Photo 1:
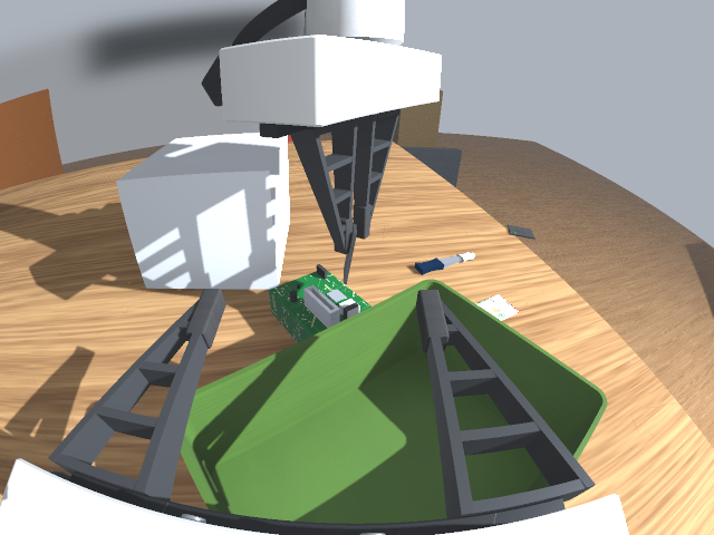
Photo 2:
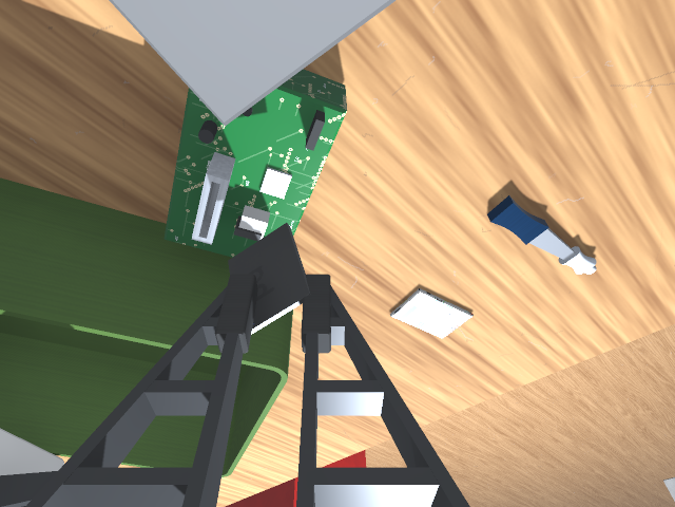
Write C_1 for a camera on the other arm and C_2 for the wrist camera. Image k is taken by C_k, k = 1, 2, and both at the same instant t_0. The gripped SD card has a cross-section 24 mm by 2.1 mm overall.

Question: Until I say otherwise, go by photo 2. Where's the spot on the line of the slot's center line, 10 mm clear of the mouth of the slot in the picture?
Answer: (202,230)

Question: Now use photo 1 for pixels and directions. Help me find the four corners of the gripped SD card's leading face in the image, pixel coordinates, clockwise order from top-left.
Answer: (343,268), (346,269), (346,284), (343,283)

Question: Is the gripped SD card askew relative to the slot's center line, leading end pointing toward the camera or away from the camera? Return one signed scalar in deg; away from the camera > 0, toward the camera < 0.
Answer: -13

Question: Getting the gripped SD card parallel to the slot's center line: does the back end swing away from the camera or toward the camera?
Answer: Toward

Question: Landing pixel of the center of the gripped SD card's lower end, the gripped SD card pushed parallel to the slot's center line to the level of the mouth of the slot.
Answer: (344,287)

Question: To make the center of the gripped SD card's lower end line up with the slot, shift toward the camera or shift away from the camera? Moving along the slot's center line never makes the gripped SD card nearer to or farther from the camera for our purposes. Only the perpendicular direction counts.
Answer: Toward

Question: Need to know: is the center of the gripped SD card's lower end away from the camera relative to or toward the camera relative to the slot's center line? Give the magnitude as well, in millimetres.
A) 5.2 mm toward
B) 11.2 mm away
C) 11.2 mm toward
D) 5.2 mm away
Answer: B

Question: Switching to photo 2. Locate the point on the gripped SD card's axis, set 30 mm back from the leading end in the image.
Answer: (274,311)

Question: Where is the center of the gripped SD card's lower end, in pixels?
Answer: (258,243)

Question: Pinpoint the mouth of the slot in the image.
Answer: (209,211)

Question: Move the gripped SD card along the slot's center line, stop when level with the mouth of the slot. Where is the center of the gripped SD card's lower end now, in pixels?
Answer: (261,225)

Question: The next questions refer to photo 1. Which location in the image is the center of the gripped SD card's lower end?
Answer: (344,276)

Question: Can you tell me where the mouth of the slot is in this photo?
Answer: (321,298)

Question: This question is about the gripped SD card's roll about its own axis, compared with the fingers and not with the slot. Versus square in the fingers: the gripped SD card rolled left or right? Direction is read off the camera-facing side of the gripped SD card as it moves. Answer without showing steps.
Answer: Right

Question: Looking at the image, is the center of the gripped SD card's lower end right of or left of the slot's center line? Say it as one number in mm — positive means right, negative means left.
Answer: 14.5

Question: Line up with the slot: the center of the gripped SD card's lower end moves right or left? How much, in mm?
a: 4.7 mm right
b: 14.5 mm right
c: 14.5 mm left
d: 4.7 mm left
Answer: c

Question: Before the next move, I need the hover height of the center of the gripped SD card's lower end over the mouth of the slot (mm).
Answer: 9.2 mm

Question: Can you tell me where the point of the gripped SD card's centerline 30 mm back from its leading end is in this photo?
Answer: (354,230)

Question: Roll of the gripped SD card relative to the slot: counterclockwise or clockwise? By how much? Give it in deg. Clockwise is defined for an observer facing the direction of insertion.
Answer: Clockwise, 39°

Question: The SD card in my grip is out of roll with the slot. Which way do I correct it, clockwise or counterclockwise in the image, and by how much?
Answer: Counterclockwise, by 39°.

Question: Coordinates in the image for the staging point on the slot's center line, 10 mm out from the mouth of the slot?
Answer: (321,285)

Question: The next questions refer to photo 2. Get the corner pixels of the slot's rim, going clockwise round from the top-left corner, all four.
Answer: (211,181), (220,184), (206,238), (198,236)
